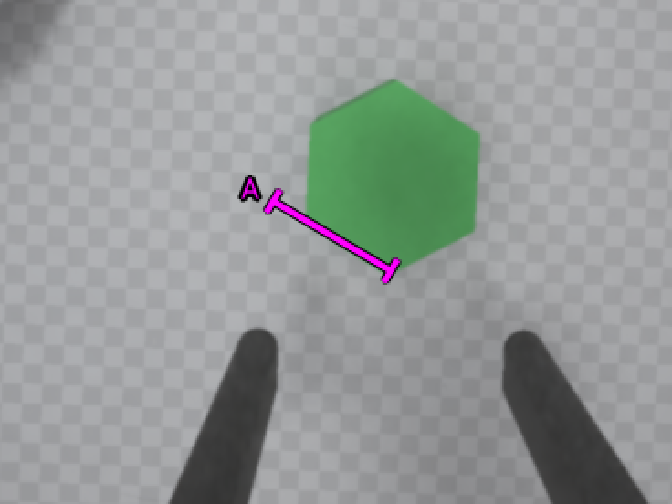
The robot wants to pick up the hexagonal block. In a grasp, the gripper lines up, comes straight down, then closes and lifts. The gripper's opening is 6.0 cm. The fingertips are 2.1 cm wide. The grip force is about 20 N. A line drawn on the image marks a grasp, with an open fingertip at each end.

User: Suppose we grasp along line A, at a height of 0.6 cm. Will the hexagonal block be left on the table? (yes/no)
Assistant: yes
